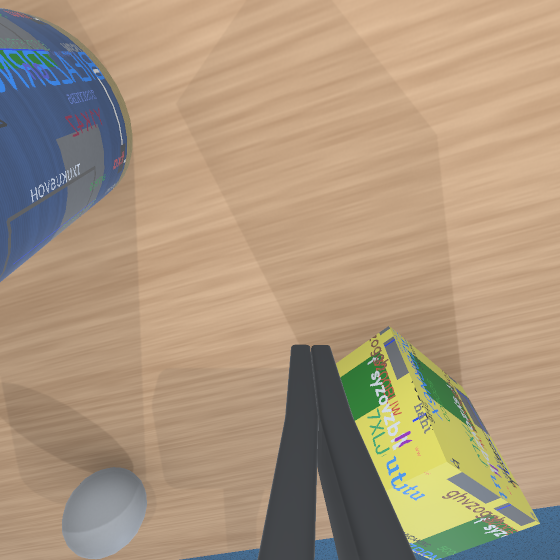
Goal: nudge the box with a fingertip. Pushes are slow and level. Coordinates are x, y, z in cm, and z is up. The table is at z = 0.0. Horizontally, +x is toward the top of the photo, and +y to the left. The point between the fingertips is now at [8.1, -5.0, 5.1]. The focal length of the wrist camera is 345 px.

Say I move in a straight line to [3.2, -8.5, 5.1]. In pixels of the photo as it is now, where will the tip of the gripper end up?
[405, 466]

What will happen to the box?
It slides along with almost no turn.
